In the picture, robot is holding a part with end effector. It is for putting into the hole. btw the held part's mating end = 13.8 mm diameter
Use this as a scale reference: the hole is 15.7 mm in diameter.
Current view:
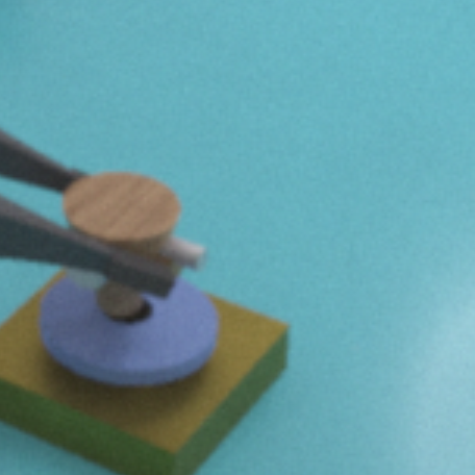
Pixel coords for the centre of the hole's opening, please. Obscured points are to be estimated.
(127, 308)
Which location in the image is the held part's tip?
(118, 302)
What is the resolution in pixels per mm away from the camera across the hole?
2.0
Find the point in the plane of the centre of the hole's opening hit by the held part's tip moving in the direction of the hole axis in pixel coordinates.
(118, 309)
